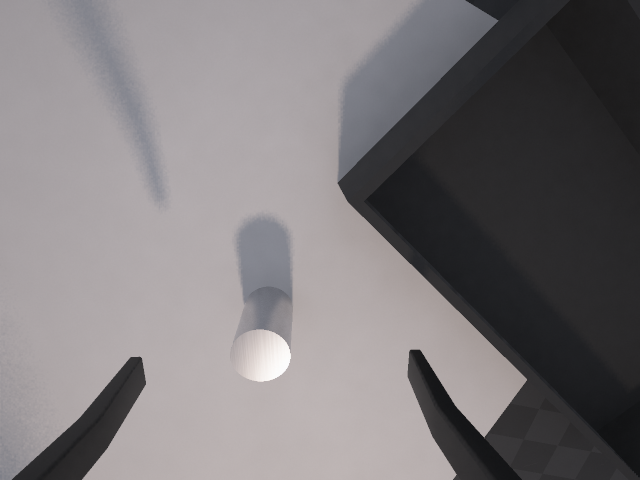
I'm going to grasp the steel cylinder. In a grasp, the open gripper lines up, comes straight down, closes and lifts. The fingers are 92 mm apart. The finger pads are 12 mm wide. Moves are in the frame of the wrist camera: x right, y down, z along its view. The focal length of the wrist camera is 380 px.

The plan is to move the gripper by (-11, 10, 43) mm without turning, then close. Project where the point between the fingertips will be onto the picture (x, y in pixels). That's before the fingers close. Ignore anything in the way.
(264, 357)

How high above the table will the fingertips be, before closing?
19 mm

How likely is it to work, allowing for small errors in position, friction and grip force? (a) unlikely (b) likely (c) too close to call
a

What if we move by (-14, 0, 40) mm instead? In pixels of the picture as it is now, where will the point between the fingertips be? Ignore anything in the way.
(256, 337)

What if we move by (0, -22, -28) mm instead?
(268, 322)
